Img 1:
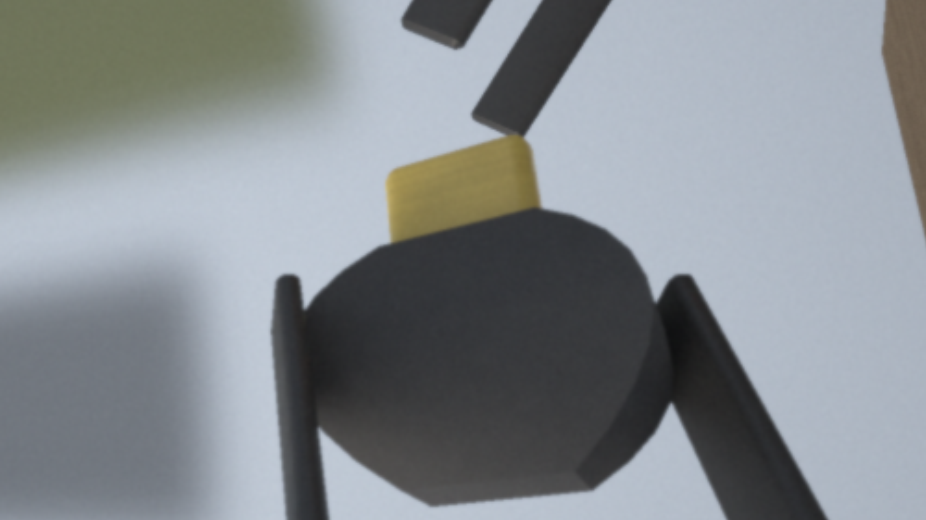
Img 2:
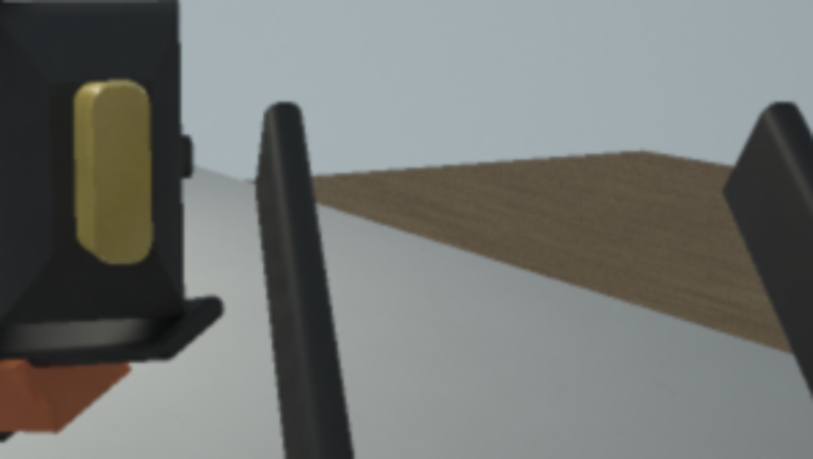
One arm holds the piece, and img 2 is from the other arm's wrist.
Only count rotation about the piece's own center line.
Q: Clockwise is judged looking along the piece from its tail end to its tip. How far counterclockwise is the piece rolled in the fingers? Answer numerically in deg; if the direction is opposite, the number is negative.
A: 31

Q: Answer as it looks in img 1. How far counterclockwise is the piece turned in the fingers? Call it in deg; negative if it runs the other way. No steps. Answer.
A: 31

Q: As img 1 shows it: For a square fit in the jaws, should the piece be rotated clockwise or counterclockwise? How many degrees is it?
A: Clockwise, 31°

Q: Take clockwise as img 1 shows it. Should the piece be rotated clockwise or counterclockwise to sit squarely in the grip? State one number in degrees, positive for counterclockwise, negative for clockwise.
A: -31
